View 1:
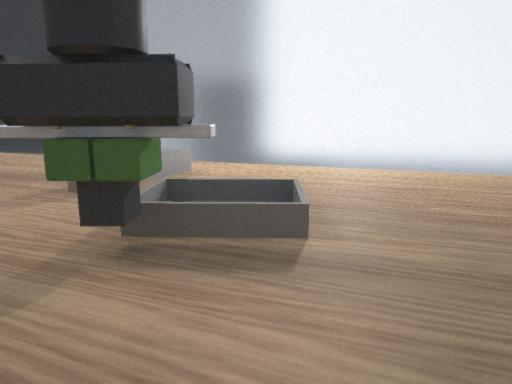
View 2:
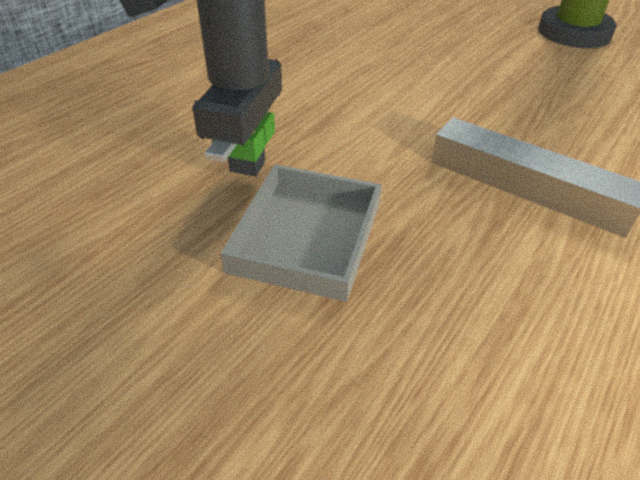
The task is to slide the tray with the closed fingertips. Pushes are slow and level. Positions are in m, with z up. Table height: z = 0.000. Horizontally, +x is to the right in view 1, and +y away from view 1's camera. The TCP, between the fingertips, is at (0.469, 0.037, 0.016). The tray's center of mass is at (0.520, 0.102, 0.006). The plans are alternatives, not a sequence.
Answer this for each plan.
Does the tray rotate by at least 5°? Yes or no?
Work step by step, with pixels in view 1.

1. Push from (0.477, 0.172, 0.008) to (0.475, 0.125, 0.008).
Center of mass: (223, 208)
Path: (179, 187) to (165, 199)
Looking along the push, its line passes 0.046 m right of the center of mass.
Pushing on the right turns it counterclockwise.
Answer: Yes

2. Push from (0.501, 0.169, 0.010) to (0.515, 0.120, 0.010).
Center of mass: (223, 208)
Path: (206, 185) to (217, 197)
Looking along the push, its line passes 0.001 m right of the center of mass.
That leaves almost no lever to turn it.
Answer: No

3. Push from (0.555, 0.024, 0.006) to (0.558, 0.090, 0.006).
Center of mass: (223, 208)
Path: (281, 245) to (279, 212)
Looking along the push, its line passes 0.038 m right of the center of mass.
Pushing on the right turns it counterclockwise.
Answer: Yes
